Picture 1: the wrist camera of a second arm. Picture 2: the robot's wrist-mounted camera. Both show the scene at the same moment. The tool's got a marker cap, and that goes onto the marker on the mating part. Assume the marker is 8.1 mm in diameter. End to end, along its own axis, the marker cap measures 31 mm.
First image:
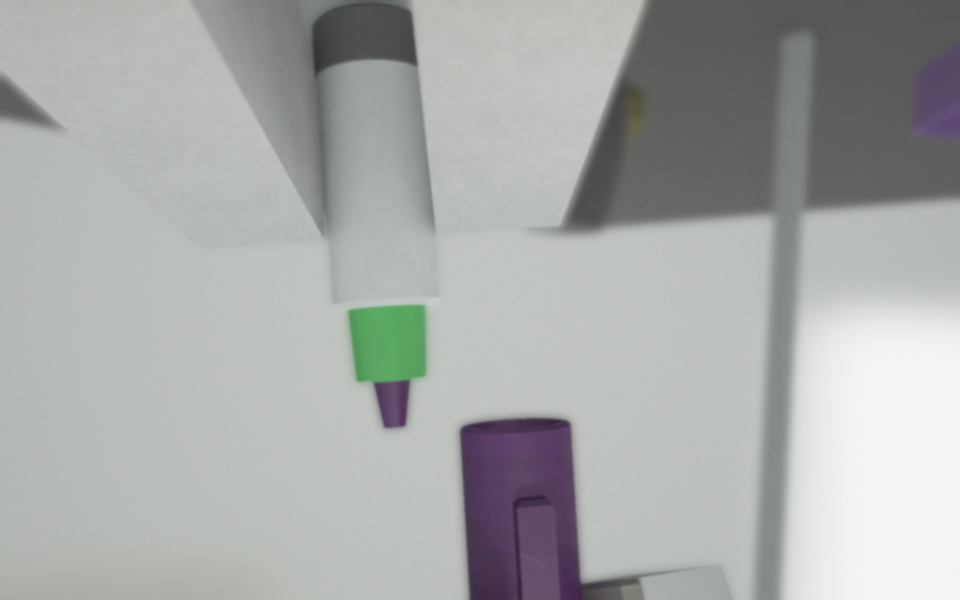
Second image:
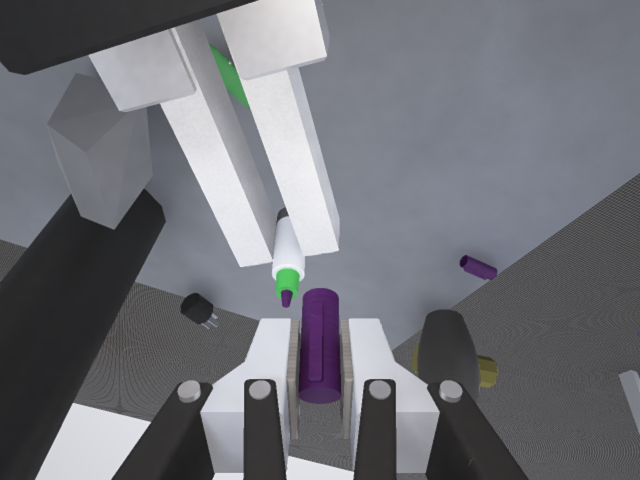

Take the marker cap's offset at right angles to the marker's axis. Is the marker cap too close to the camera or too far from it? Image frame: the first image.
Too close
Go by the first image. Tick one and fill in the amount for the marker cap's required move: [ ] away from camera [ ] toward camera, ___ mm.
Away from camera, 1.8 mm
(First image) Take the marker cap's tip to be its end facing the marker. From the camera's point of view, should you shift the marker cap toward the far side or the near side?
The far side
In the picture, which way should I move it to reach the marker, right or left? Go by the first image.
left
